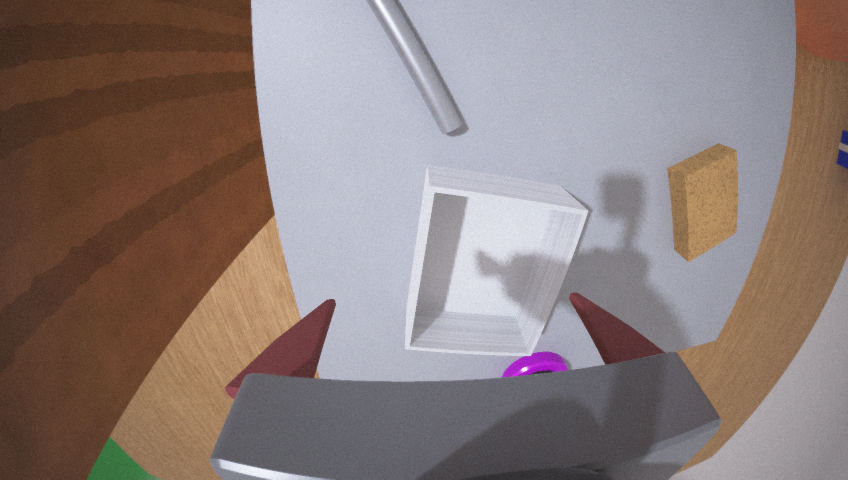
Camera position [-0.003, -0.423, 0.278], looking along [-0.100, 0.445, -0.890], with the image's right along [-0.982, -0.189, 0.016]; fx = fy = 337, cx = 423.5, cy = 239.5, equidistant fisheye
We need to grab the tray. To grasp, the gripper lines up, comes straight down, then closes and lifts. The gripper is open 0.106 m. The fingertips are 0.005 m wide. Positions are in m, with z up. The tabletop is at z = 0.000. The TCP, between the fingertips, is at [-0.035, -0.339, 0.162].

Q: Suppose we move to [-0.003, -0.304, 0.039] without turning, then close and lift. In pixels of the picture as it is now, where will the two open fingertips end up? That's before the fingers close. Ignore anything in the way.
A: [326, 235] and [457, 233]

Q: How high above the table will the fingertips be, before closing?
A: 0.039 m

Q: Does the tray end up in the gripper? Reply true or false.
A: true

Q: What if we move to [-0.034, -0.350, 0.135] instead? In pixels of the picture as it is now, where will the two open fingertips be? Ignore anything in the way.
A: [346, 249] and [556, 246]

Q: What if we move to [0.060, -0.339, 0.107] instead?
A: [211, 219] and [373, 213]

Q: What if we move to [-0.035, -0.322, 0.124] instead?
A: [347, 284] and [534, 280]

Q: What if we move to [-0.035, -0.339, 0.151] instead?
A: [340, 288] and [561, 282]

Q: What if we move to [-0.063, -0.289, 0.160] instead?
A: [384, 377] and [571, 366]

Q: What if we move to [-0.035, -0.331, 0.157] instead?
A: [337, 307] and [559, 301]

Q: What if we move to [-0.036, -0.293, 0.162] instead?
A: [335, 369] and [536, 363]

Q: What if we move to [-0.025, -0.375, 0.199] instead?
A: [281, 277] and [624, 270]
